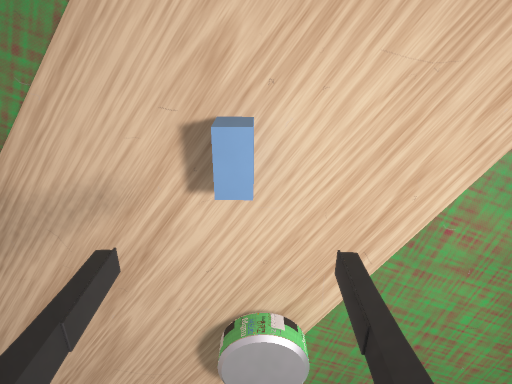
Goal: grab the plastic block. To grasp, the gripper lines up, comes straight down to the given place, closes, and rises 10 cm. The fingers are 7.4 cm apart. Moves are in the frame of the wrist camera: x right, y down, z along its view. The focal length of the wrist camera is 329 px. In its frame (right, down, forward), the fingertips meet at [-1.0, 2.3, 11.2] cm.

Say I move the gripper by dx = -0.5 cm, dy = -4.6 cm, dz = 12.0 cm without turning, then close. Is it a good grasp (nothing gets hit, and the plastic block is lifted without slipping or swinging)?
Yes.

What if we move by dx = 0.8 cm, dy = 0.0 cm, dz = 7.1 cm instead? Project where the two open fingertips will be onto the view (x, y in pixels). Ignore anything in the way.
[186, 233] and [320, 234]

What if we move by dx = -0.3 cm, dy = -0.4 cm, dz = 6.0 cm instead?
[160, 228] and [301, 229]

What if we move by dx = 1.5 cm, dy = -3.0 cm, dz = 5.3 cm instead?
[191, 177] and [339, 179]

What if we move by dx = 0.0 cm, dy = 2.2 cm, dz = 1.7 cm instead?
[136, 305] and [325, 307]

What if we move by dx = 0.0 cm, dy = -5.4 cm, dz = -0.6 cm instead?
[111, 95] and [340, 97]

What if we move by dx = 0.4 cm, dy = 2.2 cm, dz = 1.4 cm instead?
[145, 308] and [337, 310]

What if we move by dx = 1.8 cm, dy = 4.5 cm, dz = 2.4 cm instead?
[186, 355] and [365, 357]
